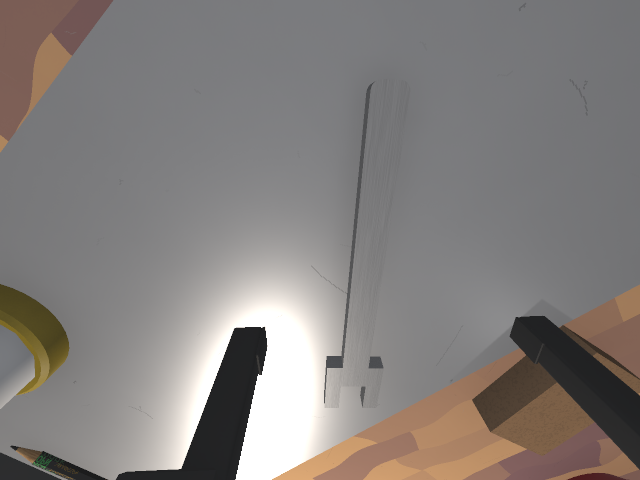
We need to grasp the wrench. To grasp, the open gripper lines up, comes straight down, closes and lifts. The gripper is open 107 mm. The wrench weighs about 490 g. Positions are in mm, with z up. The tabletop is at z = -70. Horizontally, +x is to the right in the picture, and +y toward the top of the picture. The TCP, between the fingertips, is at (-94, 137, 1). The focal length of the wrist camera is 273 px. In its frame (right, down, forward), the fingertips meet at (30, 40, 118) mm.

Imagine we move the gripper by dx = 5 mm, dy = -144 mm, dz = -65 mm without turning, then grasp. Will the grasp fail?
Yes.

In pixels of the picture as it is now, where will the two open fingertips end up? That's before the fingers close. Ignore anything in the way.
(297, 410) and (420, 405)

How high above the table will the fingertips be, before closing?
6 mm

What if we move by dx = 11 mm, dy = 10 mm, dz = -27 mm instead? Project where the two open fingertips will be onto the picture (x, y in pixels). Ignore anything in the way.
(294, 281) and (501, 273)

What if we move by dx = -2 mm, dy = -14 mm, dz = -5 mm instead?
(266, 352) and (491, 343)

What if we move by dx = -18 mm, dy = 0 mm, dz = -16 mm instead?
(233, 313) and (452, 304)

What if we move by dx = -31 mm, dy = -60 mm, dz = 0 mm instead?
(214, 427) and (420, 418)

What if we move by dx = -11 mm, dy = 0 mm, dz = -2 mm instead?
(242, 333) and (484, 323)

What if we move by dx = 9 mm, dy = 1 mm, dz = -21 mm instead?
(291, 303) and (502, 295)
